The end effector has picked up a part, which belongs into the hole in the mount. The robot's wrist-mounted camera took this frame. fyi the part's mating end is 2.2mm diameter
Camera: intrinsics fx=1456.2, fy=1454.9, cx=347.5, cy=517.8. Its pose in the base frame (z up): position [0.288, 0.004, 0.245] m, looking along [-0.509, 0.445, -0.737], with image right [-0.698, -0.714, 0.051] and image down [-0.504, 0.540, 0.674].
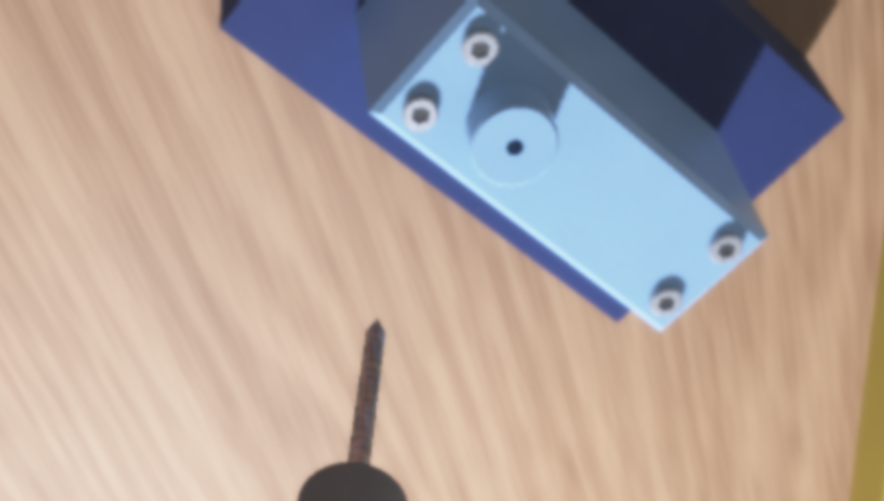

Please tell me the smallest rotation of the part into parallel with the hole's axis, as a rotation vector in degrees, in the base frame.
[0, -10, 0]
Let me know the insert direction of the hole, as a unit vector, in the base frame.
[0.00, 0.00, -1.00]
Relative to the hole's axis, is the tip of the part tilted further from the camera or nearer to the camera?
further
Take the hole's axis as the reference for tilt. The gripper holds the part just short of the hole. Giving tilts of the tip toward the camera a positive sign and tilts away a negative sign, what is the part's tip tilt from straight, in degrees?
-8°
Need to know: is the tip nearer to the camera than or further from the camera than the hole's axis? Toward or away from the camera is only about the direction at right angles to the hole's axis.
nearer
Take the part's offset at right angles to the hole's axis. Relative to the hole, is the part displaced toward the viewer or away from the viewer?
Toward the viewer
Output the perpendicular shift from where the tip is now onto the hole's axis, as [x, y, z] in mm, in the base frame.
[-26.4, -9.1, 0.0]
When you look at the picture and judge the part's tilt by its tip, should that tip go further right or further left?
The tip should go further left.
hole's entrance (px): [515, 147]
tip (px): [377, 319]
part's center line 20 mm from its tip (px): [365, 412]
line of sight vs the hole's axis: 30°
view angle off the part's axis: 28°
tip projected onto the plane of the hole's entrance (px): [349, 72]
